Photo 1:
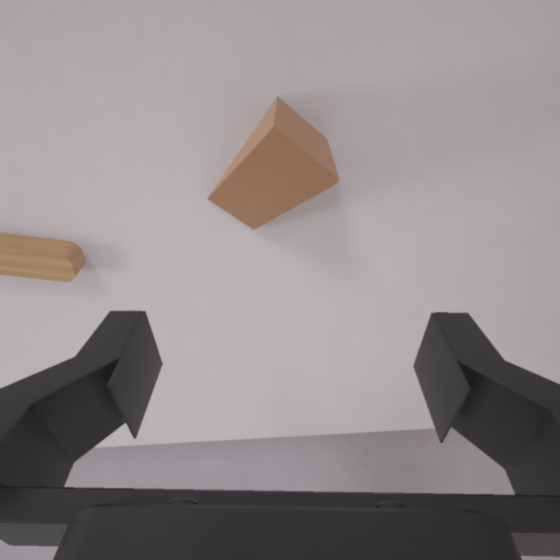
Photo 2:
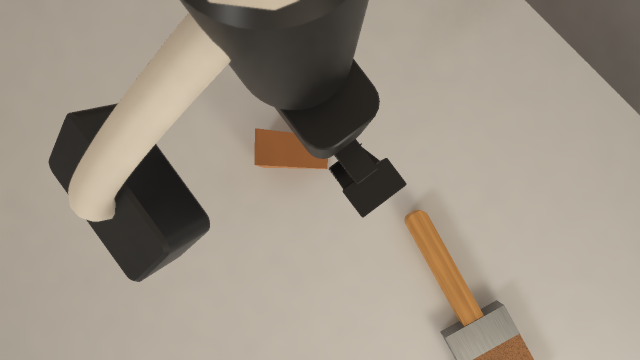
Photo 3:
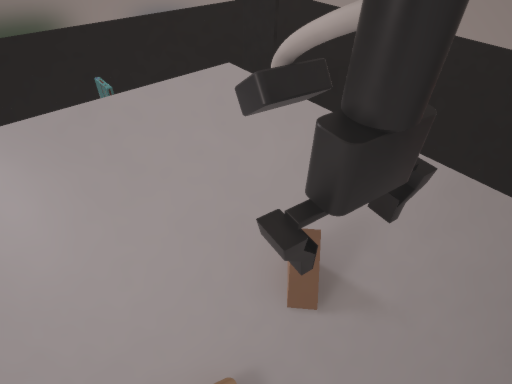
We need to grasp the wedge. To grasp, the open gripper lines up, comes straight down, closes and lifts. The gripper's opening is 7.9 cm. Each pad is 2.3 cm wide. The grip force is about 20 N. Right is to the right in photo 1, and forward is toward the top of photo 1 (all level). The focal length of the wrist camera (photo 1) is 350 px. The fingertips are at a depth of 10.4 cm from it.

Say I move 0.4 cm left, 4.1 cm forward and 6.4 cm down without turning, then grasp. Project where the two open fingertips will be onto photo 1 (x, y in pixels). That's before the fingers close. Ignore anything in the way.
(173, 136) and (386, 135)

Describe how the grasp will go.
It's held firmly, and lifts cleanly.
